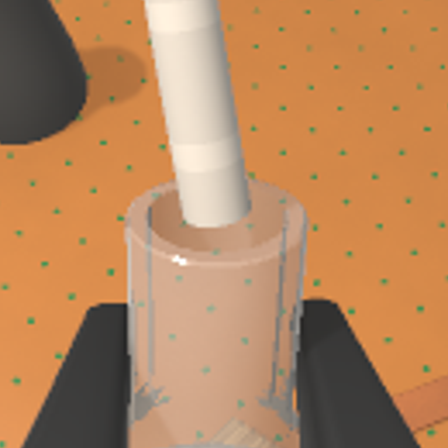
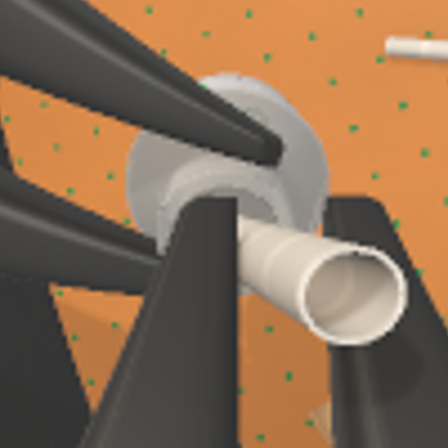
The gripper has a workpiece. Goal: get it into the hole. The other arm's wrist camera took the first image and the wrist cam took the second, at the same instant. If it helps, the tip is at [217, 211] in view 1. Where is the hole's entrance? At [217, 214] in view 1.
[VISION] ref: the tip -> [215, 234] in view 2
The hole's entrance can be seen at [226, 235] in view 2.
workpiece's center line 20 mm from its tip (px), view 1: [190, 57]
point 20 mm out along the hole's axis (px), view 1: [220, 66]
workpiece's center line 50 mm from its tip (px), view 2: [265, 257]
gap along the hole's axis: 2 mm
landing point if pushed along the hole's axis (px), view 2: [216, 232]
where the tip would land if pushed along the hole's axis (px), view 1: [217, 221]
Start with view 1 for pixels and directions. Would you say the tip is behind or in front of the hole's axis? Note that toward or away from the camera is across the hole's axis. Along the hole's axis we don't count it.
in front
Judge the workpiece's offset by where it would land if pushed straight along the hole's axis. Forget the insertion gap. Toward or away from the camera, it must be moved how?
Away from the camera
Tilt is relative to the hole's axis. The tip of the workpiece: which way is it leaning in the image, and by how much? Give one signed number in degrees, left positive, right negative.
-10°
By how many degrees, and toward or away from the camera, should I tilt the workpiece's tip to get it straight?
4 degrees, away from the camera.
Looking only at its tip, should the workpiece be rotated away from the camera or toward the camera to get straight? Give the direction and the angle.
Away from the camera, 4°
